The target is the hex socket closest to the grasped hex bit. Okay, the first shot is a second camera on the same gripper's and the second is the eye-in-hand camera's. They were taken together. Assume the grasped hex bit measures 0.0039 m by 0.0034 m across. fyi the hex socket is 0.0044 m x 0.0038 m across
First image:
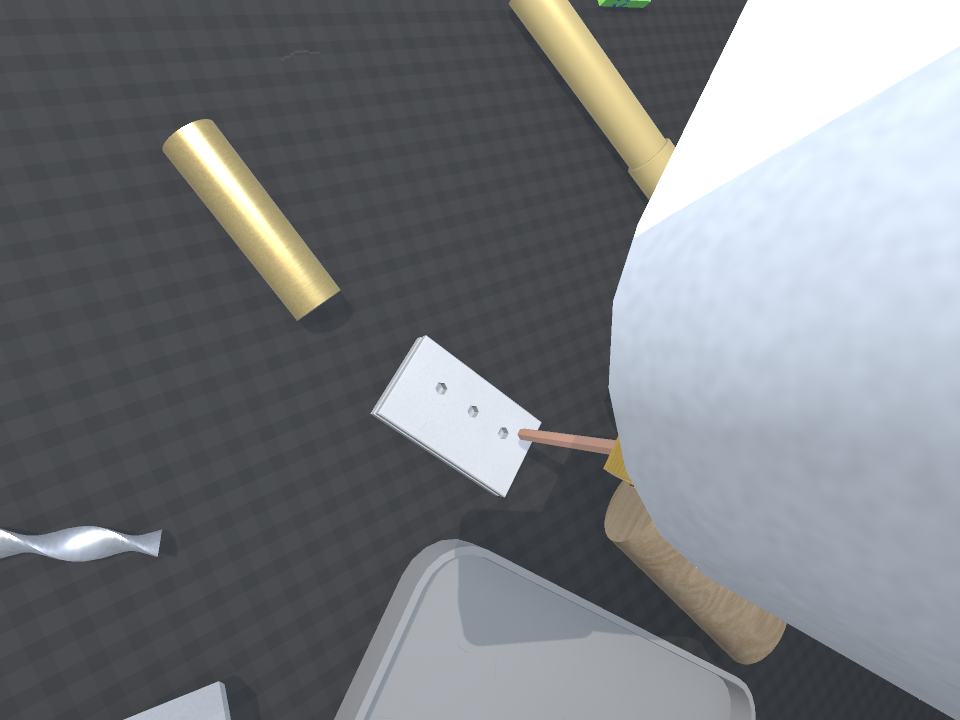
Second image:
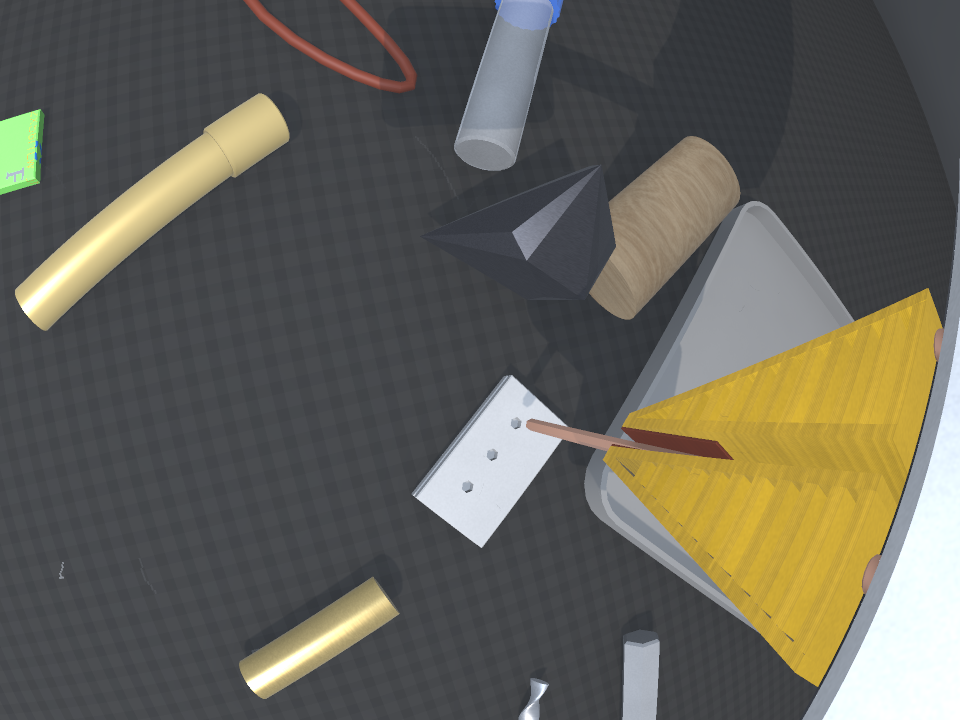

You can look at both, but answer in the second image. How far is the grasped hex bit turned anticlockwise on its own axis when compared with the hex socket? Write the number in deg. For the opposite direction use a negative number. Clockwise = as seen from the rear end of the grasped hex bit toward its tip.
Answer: 4
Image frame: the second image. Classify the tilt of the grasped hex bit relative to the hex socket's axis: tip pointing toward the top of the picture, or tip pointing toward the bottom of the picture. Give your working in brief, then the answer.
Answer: Tip at [530, 424]
30 mm back along its center line: [579, 436]
If it were straight, that would be at [576, 426]
The difference has a component of 9.6 px toward the bottom of the picture
At about 3.61 px/mm, that's 9.6 / 3.61 = 2.7 mm
Its rear end leans asin(2.7 / 30) = 5° that way, so its tip points toward the top of the picture
Answer: Up
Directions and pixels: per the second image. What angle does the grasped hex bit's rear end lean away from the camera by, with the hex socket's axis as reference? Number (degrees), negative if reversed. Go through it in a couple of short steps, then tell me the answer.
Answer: If it were straight, the grasped hex bit would be seen about 25° from end-on
It's seen about 28° from end-on
Its rear end leans 28 - 25 = 3° further from the camera, so its tip points nearer to the camera
Answer: 3
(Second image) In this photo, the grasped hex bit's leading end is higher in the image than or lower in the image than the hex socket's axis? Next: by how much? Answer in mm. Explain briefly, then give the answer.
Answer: Tip at [530, 424], hex socket at [516, 423]
Gap along the axis ≈ 11.8 mm
Pushed straight in, it lands at [516, 423]
Its miss has a component of 0.3 px toward the bottom of the picture
Scale that way ≈ 2.89 px/mm
Offset = 0.3 / 2.89 = 0.1 mm
Answer: 0.1 mm lower
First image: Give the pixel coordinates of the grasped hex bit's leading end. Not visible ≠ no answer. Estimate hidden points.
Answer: [522, 434]
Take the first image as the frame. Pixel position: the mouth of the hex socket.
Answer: [503, 433]
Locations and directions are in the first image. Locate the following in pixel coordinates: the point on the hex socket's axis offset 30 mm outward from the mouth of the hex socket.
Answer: [557, 435]
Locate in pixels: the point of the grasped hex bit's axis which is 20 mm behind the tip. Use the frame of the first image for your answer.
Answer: [555, 439]
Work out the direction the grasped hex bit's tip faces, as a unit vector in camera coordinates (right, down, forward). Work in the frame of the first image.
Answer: [-0.41, 0.05, 0.91]
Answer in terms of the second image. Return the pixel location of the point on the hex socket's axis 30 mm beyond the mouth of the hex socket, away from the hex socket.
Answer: [556, 425]
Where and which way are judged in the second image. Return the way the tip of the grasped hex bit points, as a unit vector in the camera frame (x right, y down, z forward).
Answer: [-0.38, -0.02, 0.93]
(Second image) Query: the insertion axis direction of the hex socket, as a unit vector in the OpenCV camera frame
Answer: [-0.34, 0.08, 0.94]
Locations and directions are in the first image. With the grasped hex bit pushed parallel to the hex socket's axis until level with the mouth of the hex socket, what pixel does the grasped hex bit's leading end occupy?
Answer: [503, 433]
